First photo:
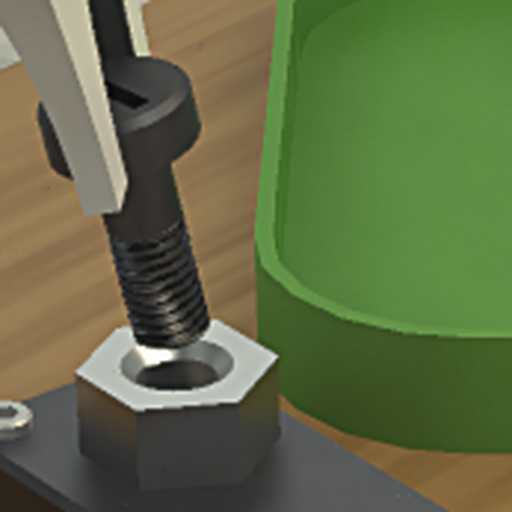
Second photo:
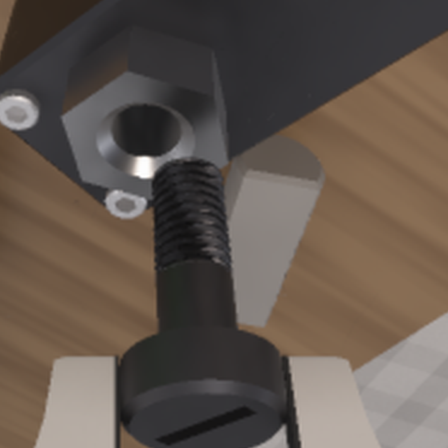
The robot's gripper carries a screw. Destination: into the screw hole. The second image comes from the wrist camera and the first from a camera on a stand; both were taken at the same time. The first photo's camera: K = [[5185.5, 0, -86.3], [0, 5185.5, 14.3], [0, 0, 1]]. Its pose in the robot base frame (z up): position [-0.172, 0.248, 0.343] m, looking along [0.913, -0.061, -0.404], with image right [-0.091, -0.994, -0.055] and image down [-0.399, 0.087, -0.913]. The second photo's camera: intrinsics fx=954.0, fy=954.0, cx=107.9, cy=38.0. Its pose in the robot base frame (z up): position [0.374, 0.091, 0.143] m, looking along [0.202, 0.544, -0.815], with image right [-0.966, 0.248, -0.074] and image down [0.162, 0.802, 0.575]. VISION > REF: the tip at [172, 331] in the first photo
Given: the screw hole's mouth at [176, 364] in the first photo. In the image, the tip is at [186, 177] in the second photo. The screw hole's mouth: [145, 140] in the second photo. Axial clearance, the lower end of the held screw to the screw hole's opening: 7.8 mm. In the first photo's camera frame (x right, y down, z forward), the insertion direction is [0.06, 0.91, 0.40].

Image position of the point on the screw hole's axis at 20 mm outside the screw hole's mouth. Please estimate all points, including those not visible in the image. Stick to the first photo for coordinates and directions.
[171, 220]
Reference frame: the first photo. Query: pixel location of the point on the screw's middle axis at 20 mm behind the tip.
[137, 192]
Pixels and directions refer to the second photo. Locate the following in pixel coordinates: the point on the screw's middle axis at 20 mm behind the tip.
[196, 310]
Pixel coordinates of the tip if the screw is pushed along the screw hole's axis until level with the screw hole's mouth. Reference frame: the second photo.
[187, 140]
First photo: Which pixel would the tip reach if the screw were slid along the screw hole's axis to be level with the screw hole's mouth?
[174, 387]
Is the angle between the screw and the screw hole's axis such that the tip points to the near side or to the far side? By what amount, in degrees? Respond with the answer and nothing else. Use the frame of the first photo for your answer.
Far side, 2.9°
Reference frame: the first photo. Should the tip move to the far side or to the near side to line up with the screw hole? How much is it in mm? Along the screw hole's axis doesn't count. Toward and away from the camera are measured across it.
Far side, 6.0 mm
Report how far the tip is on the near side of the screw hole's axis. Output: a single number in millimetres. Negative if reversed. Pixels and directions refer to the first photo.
6.0
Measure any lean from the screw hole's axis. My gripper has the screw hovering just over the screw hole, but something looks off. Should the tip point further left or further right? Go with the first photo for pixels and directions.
Further left.
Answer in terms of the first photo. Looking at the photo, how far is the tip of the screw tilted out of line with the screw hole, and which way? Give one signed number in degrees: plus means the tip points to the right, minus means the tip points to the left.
10.4°
